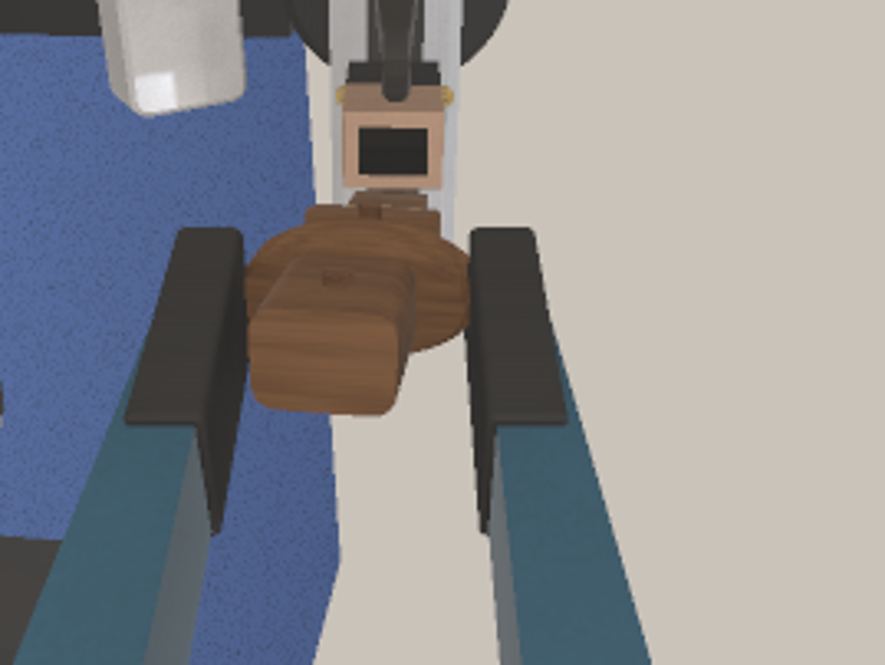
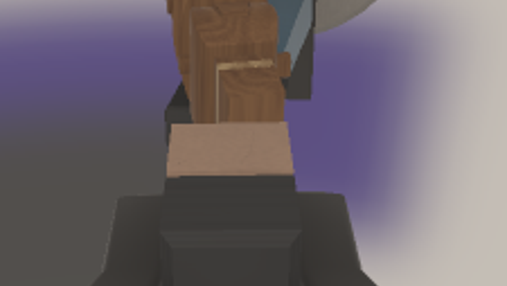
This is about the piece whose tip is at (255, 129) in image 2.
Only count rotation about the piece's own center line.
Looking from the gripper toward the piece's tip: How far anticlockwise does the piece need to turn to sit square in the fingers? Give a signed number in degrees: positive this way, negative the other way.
1

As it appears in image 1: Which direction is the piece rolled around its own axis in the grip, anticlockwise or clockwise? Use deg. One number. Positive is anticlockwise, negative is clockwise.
-1
